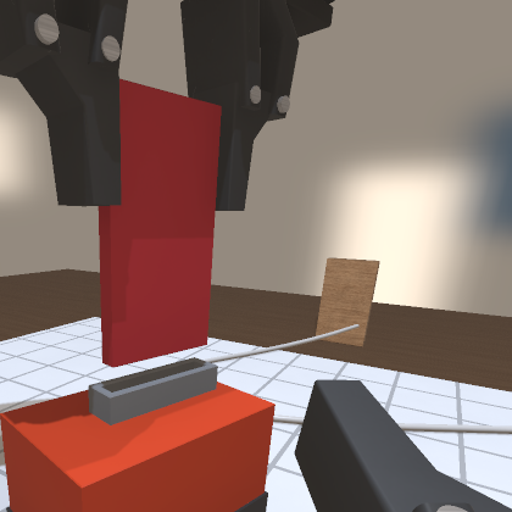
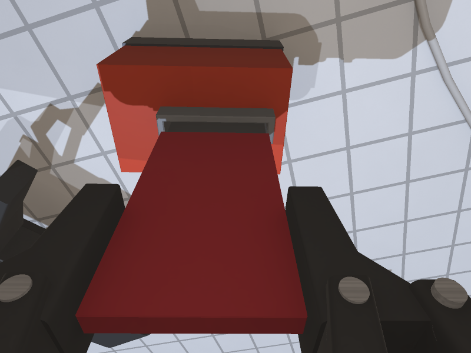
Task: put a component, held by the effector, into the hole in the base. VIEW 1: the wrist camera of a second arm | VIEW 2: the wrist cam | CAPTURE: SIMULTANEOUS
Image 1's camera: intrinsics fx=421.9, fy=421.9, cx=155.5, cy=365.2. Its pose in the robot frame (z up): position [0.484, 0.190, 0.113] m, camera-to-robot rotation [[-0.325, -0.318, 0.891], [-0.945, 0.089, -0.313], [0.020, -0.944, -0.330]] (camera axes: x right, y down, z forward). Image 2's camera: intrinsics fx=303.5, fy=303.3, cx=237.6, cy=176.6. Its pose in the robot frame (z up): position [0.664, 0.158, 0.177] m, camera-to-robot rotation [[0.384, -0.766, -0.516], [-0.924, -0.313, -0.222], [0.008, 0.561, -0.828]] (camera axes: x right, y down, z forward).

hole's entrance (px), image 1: (157, 374)
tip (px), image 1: (158, 353)
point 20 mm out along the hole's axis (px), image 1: (159, 316)
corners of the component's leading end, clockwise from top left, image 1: (102, 363), (195, 341), (207, 345), (112, 368)
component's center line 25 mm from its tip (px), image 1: (160, 278)
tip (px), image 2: (215, 138)
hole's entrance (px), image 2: (216, 130)
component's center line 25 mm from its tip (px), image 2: (211, 174)
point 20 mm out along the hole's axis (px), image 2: (213, 154)
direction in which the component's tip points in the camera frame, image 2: [-0.01, -0.56, 0.83]
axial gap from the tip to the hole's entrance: 7.5 mm
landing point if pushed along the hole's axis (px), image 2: (216, 130)
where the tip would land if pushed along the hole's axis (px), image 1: (158, 374)
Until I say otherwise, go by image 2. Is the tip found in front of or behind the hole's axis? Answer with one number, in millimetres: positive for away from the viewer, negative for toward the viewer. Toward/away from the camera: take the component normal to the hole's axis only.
0.1
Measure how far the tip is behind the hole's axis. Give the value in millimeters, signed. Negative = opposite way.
0.1
